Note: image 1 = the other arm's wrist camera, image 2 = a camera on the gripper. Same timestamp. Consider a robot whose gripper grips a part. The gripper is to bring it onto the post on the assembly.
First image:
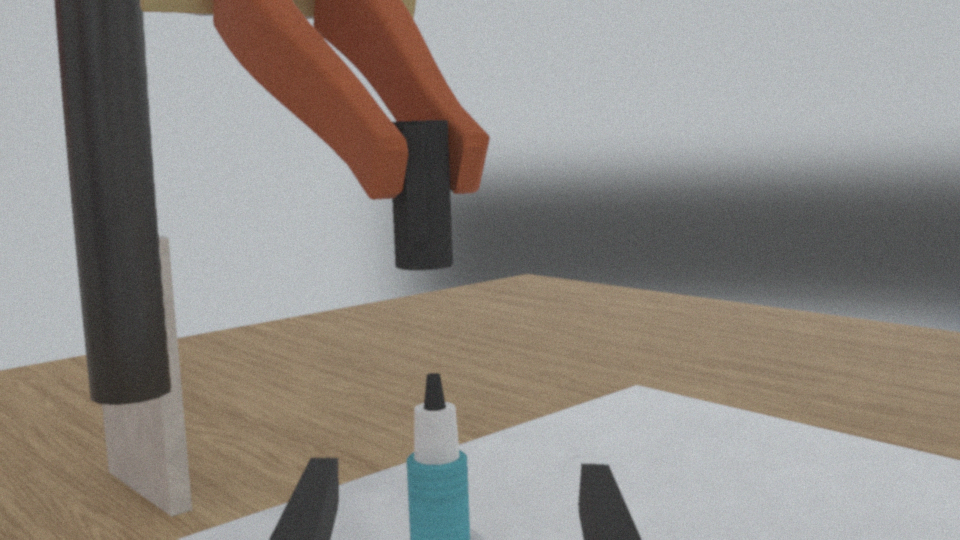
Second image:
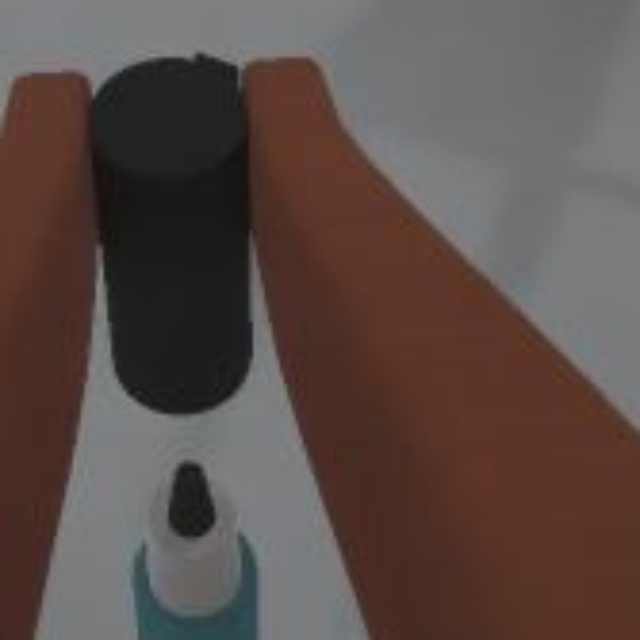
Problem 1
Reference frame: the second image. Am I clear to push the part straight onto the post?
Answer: Not yet. Move the part 3 mm away from the viewer. Then slide it straight on.
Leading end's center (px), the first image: [424, 266]
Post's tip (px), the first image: [433, 374]
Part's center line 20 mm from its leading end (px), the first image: [420, 184]
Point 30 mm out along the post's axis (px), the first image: [428, 255]
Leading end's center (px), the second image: [182, 354]
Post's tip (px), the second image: [189, 475]
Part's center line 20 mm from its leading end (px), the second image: [174, 227]
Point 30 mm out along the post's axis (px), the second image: [179, 313]
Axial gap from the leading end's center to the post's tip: 27 mm
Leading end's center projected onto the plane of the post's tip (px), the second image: [190, 497]
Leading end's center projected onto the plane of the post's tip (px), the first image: [428, 372]
